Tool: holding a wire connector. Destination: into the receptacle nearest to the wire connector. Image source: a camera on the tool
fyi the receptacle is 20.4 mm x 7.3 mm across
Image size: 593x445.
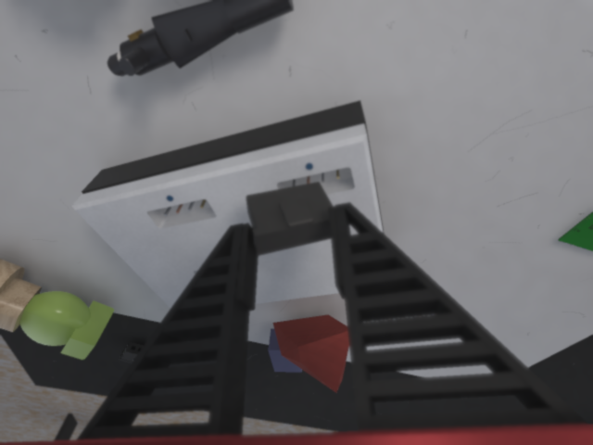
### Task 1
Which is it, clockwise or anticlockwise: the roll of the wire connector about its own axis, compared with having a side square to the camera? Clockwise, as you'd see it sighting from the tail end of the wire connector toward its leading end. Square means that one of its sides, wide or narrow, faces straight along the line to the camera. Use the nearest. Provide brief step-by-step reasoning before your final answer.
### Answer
Across its leading end, its midline runs from (246, 204) to (318, 190)
Square to the camera, that would run from (249, 212) to (318, 182)
So it's rolled about 17° clockwise
=> clockwise
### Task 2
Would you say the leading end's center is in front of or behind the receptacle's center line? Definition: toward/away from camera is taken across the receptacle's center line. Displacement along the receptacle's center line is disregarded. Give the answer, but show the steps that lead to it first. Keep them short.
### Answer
Leading end at (283, 197), receptacle at (315, 185)
Gap along the axis ≈ 4.5 mm
Pushed straight in, it lands at (284, 187)
Its miss has a component of 3.5 px away from the viewer
Scale that way ≈ 3.0 px/mm
Offset = 3.5 / 3.0 = 1.2 mm
=> behind
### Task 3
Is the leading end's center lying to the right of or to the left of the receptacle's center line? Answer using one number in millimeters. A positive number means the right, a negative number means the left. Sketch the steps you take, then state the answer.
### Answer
Leading end at (283, 197), receptacle at (315, 185)
Gap along the axis ≈ 4.5 mm
Pushed straight in, it lands at (284, 187)
Its miss has a component of 30.5 px to the left
Scale that way ≈ 3.67 px/mm
Offset = 30.5 / 3.67 = 8.3 mm
=> -8.3
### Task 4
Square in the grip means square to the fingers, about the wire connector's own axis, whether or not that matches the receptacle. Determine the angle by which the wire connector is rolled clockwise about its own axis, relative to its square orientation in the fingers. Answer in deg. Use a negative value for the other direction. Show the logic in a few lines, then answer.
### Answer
Across its leading end, its midline runs from (246, 204) to (318, 190)
Square in the fingers, that would run from (249, 213) to (317, 181)
So it's rolled about 19° clockwise
=> +19
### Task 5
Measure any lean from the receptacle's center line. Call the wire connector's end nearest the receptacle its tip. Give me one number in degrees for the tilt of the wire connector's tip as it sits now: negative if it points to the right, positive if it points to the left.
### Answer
+21°
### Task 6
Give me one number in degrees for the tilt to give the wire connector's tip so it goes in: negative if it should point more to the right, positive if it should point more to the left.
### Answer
-21°
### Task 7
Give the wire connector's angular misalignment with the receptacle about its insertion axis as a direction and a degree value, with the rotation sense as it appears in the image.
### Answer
clockwise 18 deg
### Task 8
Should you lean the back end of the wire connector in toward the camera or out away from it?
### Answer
toward
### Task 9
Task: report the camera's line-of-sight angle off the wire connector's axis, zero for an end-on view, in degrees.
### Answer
45 degrees
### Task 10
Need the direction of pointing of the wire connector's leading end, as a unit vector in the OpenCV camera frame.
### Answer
[-0.31, -0.70, 0.65]
